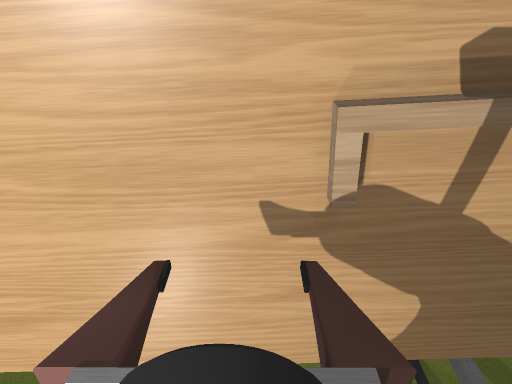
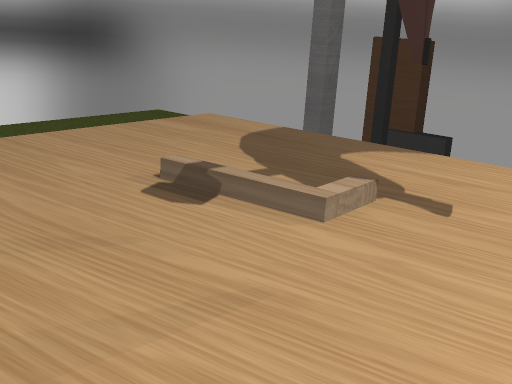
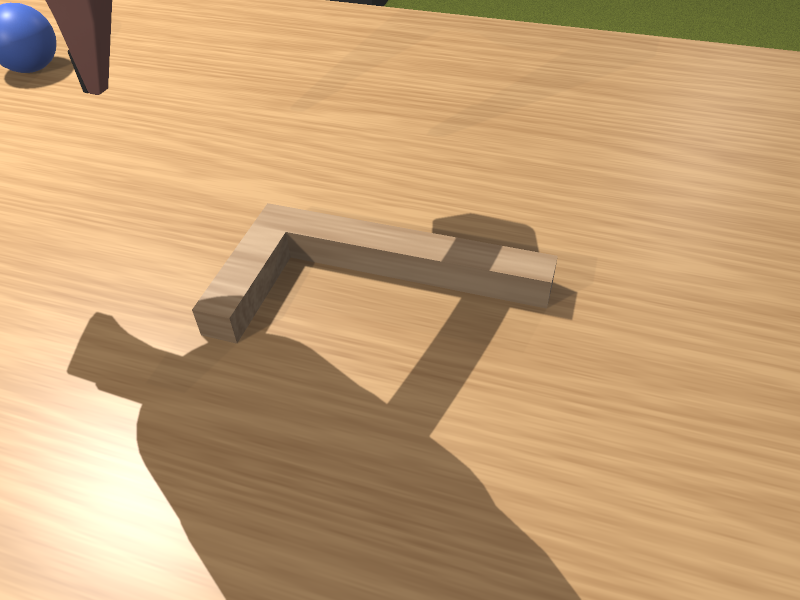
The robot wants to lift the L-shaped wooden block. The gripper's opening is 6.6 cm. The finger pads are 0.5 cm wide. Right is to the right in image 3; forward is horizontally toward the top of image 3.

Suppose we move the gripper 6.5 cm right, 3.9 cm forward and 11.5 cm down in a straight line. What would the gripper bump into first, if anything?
The L-shaped wooden block
